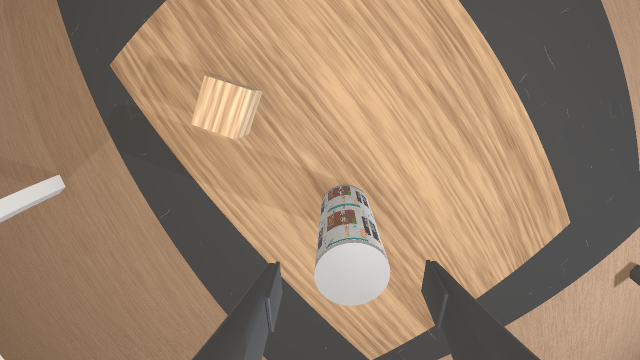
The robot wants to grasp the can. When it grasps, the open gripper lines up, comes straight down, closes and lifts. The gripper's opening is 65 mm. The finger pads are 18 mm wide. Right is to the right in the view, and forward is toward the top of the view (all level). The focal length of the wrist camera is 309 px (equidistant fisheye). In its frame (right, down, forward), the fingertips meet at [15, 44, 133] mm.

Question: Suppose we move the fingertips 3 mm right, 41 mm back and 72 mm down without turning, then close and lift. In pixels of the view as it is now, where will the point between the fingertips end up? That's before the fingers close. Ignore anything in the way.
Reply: [348, 270]

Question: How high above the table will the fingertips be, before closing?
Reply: 126 mm

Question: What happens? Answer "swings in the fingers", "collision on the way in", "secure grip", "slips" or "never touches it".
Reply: secure grip
